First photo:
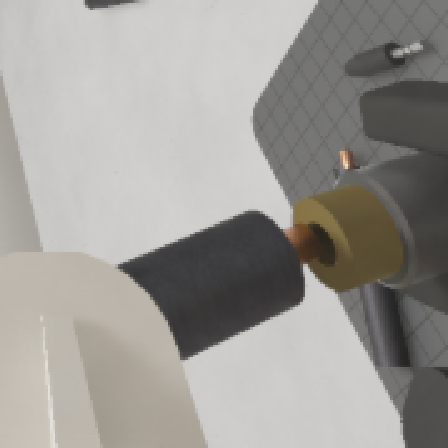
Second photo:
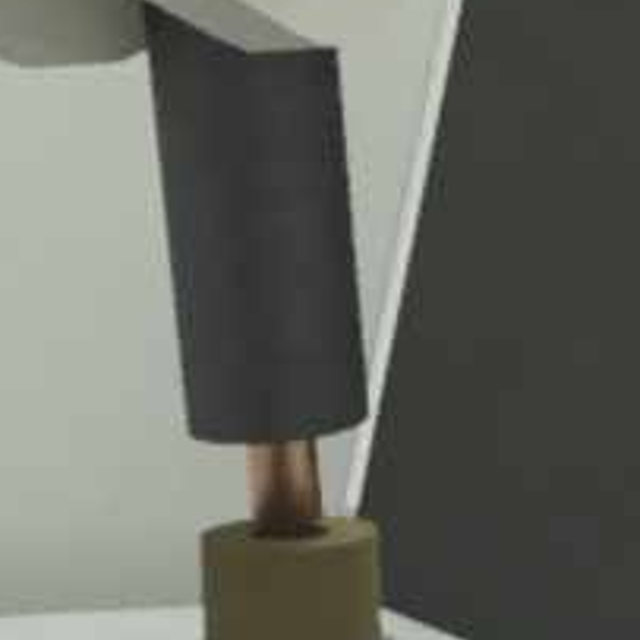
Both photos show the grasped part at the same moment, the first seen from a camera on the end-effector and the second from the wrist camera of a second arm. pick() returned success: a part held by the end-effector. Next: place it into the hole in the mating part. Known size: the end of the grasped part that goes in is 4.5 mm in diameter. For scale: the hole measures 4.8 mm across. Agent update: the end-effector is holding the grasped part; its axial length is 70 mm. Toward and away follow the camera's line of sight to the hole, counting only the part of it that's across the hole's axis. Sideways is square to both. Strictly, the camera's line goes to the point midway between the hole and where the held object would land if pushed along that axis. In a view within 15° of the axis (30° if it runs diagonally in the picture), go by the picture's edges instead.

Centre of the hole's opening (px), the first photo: (321, 244)
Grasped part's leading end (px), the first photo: (308, 240)
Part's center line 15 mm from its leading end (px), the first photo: (215, 282)
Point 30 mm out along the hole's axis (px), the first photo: (107, 310)
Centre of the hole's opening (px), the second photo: (288, 531)
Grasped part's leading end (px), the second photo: (288, 519)
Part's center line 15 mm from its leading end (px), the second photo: (265, 284)
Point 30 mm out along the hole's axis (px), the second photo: (270, 40)
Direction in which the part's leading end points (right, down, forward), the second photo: [0.08, 0.98, 0.18]
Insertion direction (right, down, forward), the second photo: [0.03, 1.00, 0.09]
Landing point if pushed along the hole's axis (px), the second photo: (288, 525)
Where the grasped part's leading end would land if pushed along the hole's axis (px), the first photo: (310, 239)
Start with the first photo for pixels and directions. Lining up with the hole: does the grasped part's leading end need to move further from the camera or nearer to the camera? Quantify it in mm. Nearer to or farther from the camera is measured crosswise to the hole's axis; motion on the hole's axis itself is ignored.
1.8 mm nearer
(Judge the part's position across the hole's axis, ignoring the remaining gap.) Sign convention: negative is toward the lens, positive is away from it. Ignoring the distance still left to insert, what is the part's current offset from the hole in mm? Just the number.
1.8
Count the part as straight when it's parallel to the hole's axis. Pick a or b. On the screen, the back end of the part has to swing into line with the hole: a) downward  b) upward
b
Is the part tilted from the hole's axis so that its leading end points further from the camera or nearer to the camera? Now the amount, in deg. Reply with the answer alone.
3° further
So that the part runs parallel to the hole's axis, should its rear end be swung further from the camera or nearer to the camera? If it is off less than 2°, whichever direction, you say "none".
Further
